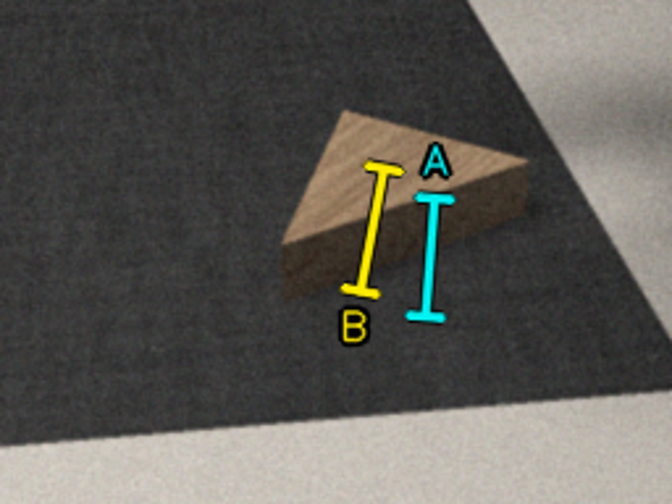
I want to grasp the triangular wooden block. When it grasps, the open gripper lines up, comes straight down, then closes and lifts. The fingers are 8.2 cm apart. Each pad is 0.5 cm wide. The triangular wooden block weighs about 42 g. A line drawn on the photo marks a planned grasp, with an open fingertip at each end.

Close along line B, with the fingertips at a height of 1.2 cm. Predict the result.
A finger hits the triangular wooden block on the way in.
